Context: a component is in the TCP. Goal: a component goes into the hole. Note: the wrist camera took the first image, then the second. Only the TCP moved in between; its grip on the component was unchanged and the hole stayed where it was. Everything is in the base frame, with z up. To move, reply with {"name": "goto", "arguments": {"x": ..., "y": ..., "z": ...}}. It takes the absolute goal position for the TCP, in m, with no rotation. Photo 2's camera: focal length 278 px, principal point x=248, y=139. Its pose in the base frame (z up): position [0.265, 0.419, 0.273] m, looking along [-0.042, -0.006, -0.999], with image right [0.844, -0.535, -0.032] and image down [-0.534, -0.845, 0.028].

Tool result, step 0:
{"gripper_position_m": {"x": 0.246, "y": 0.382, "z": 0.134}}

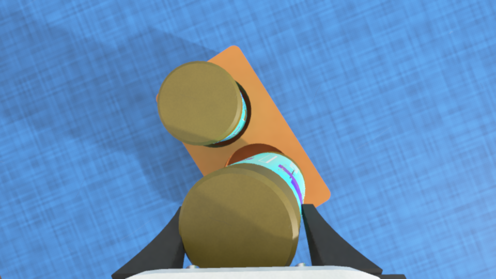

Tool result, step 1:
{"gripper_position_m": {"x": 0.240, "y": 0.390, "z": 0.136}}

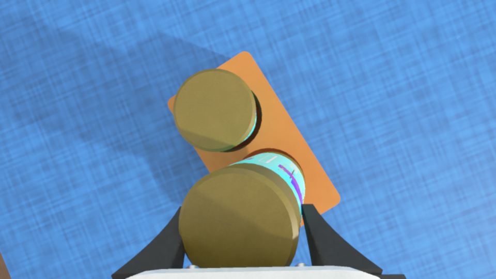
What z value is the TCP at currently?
0.136 m
